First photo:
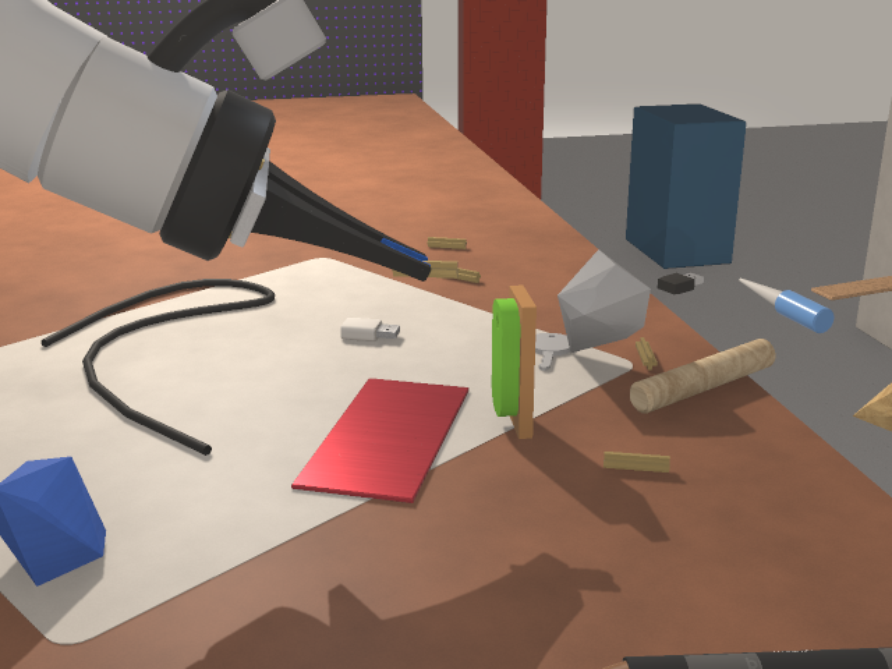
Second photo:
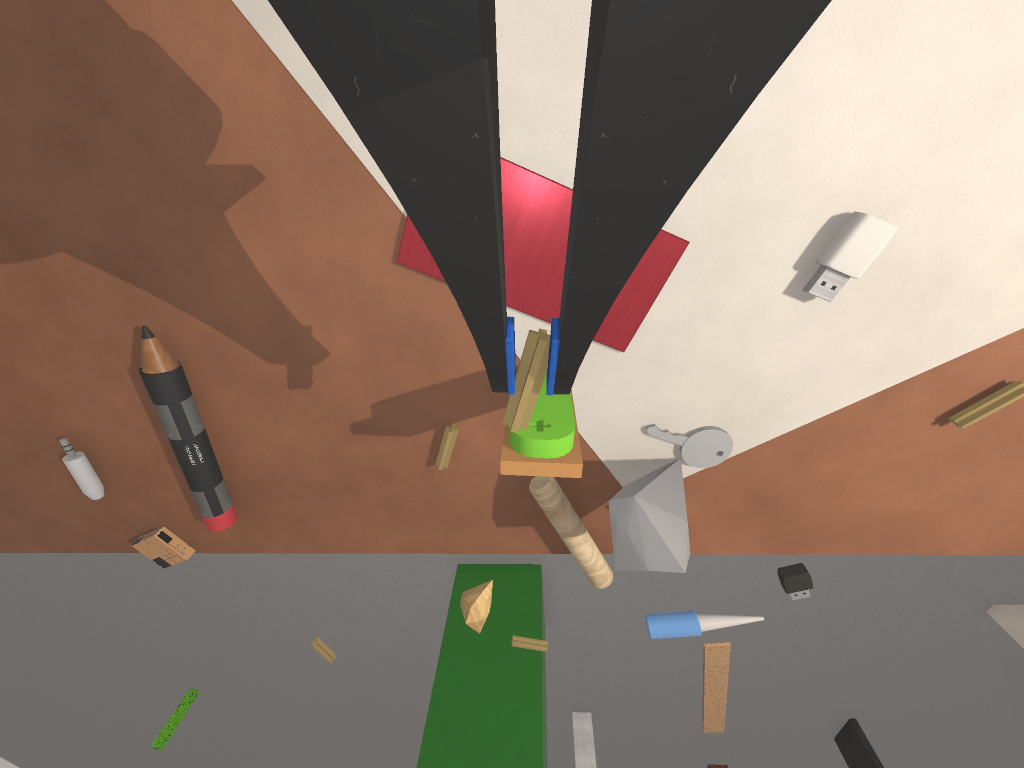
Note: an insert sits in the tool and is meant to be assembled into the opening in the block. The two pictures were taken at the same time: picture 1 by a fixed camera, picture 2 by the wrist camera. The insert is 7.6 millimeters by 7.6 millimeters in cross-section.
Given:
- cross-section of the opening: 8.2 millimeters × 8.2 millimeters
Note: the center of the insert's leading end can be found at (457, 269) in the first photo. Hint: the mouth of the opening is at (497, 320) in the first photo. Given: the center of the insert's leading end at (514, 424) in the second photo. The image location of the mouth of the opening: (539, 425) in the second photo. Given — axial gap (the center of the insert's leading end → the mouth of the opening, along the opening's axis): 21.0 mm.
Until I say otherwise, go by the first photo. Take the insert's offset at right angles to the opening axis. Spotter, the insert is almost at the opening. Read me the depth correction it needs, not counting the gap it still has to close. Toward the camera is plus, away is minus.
-18 mm
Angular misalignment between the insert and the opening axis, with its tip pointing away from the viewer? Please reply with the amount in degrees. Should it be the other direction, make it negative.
-13
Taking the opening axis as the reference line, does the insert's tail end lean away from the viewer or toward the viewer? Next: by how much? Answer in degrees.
Away, 13°
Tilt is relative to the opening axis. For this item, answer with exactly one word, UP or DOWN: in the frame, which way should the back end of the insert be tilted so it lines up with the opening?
DOWN
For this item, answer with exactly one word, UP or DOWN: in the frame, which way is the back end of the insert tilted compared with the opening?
UP
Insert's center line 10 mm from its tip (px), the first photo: (436, 269)
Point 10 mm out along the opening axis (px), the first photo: (477, 321)
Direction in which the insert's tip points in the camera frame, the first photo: [0.99, 0.04, -0.10]
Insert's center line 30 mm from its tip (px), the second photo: (543, 334)
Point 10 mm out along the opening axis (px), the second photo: (540, 403)
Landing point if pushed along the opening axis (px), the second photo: (514, 477)
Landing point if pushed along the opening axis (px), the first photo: (501, 267)
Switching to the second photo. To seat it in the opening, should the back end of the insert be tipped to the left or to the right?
left
